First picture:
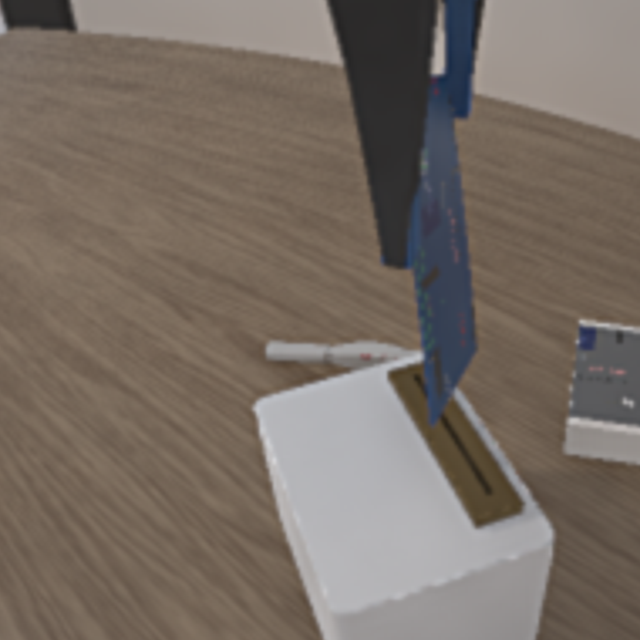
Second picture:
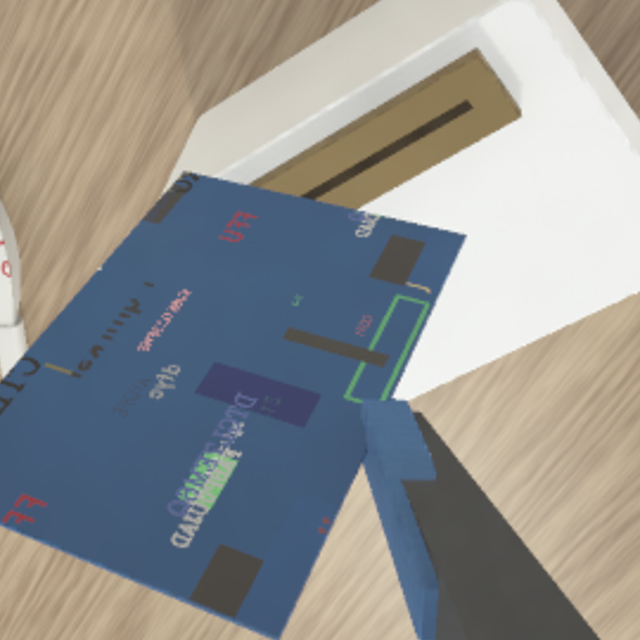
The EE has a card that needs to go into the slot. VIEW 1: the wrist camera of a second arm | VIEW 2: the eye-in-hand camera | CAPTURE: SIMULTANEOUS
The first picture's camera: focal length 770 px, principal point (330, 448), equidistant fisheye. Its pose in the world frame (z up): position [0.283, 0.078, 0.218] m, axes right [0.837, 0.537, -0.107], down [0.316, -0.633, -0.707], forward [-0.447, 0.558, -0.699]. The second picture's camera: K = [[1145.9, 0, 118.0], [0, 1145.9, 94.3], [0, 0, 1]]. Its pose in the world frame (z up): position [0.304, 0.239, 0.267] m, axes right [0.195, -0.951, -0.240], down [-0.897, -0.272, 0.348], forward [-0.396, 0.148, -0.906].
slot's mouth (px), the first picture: (450, 429)
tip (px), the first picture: (456, 384)
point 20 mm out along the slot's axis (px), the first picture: (450, 377)
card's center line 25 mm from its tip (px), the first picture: (448, 300)
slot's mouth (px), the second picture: (344, 176)
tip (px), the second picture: (317, 202)
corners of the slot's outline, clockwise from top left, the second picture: (228, 237), (466, 100), (472, 109), (234, 245)
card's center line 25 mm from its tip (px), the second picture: (264, 280)
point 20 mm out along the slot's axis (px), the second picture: (337, 222)
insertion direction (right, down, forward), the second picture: [0.24, -0.35, 0.91]
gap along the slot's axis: 14.3 mm
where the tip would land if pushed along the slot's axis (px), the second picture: (323, 170)
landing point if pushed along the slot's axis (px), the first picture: (456, 421)

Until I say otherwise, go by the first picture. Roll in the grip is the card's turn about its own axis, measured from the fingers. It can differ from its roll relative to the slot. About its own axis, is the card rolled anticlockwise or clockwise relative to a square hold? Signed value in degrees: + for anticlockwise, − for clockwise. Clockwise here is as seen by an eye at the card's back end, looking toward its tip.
4.0

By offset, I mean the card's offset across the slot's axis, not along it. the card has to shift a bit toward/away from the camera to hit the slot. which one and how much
toward, 3.8 mm

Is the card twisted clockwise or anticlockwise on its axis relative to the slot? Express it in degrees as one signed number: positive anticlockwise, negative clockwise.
-37.1

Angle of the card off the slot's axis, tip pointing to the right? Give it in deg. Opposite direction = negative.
4.9

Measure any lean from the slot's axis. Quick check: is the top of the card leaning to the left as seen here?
Yes.

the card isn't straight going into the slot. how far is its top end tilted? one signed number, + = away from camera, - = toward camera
+16.9°

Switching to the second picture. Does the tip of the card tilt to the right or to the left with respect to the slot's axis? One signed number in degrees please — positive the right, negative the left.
14.3

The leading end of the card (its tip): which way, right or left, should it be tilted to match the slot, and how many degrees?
Left, 14.3°
